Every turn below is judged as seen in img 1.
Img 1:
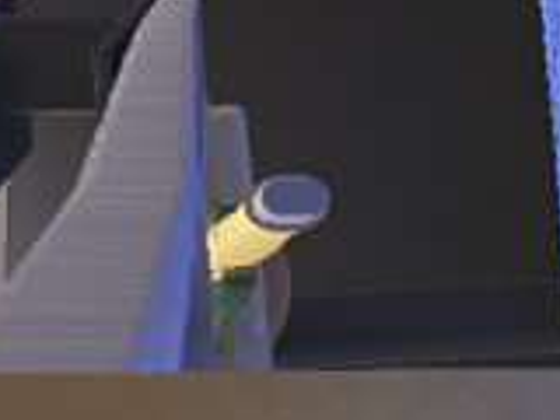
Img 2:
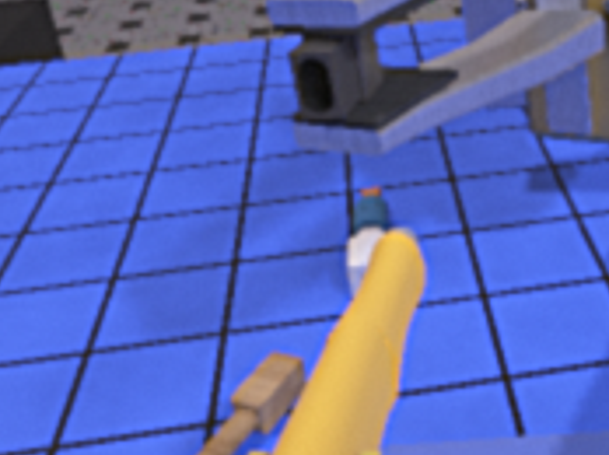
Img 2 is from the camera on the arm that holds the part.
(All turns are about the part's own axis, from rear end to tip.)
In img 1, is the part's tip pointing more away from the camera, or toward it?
Toward
